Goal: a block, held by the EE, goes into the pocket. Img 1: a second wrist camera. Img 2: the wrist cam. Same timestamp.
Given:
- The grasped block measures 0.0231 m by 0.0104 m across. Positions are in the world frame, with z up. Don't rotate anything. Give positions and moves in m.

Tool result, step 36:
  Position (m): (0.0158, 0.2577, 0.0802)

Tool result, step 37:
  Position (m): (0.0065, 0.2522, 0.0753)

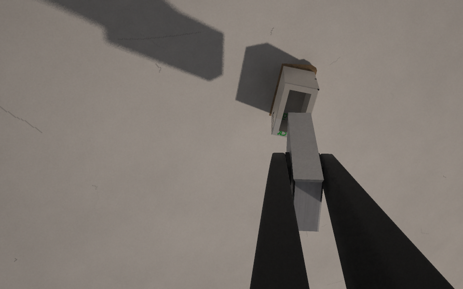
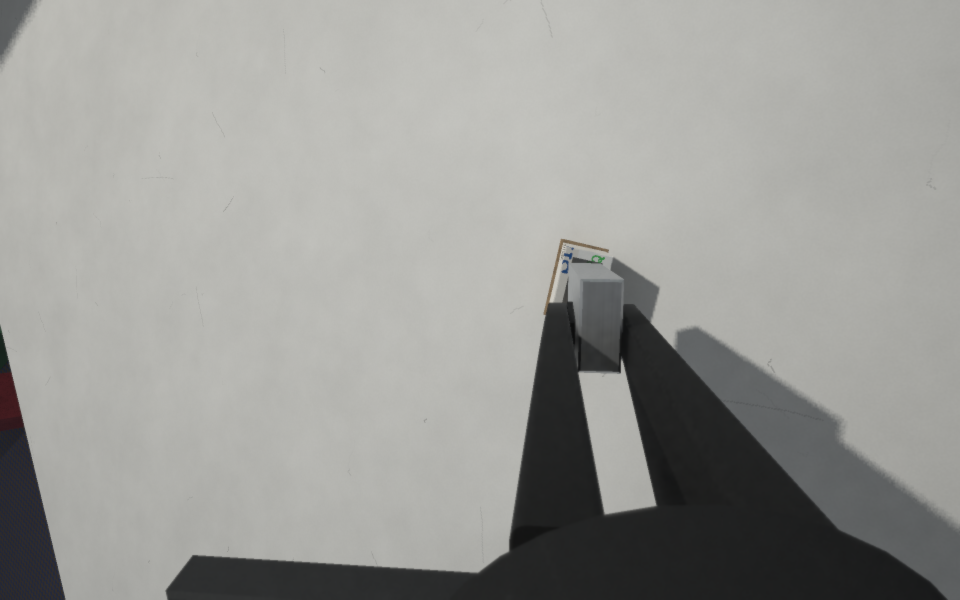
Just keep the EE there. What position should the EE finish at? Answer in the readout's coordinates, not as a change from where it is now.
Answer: (0.0065, 0.2522, 0.0753)
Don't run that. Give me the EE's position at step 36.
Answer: (0.0158, 0.2577, 0.0802)
